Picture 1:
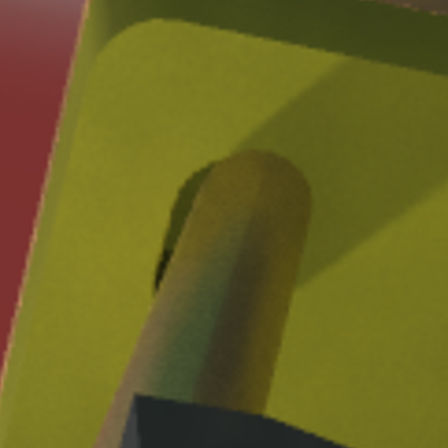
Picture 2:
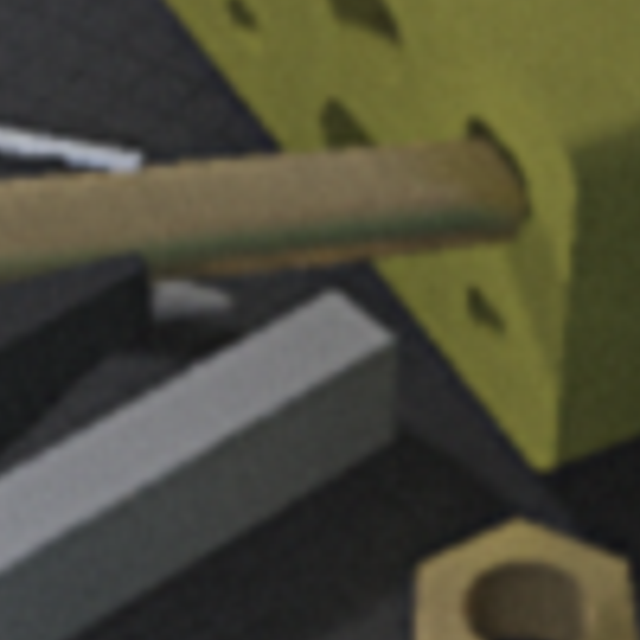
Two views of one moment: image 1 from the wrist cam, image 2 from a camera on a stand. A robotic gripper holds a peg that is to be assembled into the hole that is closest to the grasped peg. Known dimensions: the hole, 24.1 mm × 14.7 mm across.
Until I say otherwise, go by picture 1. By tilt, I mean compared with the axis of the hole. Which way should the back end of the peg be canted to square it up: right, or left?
It should be canted right.
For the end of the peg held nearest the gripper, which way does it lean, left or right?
left
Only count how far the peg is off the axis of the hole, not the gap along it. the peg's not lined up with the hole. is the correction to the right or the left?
to the left
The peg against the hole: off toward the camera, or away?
toward the camera
